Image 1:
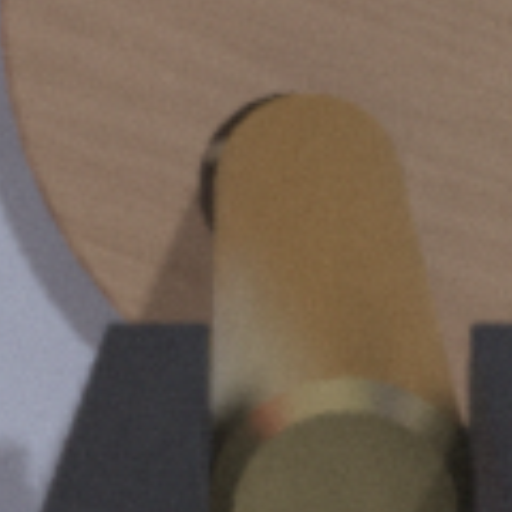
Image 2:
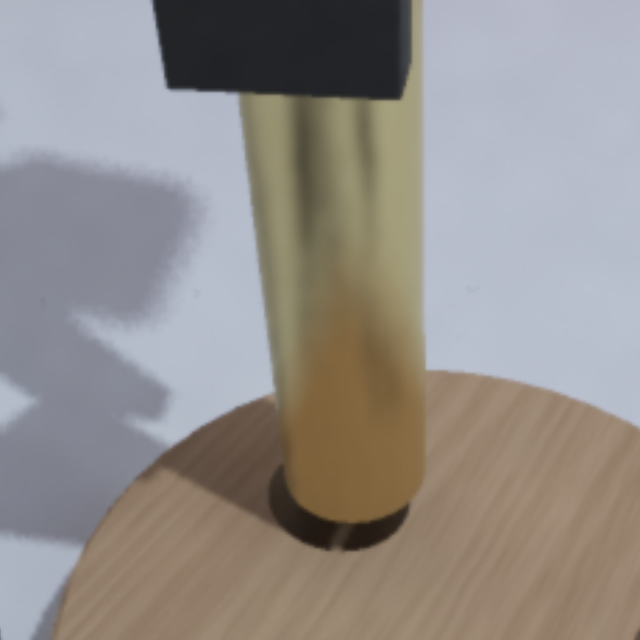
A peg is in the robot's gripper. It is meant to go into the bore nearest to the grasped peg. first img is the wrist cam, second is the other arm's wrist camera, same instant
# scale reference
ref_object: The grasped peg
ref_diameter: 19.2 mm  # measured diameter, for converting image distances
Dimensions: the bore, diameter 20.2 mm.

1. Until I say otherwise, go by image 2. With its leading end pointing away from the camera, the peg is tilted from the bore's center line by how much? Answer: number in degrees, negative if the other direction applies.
1
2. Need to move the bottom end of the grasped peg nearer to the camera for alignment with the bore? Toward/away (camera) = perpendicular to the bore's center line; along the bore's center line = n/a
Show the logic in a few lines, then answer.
Leading end at [355, 475], bore at [339, 494]
Gap along the axis ≈ 6.2 mm
Pushed straight in, it lands at [352, 506]
Its miss has a component of 10.1 px nearer to the camera
Scale that way ≈ 5.42 px/mm
Offset = 10.1 / 5.42 = 1.9 mm
So: No
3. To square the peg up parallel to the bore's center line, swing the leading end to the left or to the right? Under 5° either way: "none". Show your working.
Leading end at [355, 475]
50 mm back along its center line: [335, 163]
If it were straight, that would be at [388, 162]
The difference has a component of 52.5 px to the left
At about 9.23 px/mm, that's 52.5 / 9.23 = 5.7 mm
Its back end leans asin(5.7 / 50) = 7° that way, so its leading end points to the right
So: Left
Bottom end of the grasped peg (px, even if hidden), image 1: [308, 177]
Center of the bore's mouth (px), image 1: [292, 186]
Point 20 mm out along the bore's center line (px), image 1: [291, 225]
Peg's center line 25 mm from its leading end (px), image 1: [317, 257]
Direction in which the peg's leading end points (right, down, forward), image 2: [0.02, 0.77, 0.64]
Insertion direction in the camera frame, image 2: [-0.09, 0.78, 0.62]
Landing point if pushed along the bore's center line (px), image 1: [308, 167]
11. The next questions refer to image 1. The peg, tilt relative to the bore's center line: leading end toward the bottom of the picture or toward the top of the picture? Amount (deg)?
Up, 6°
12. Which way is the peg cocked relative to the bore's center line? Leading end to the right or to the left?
Left
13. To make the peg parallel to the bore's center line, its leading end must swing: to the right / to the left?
Right
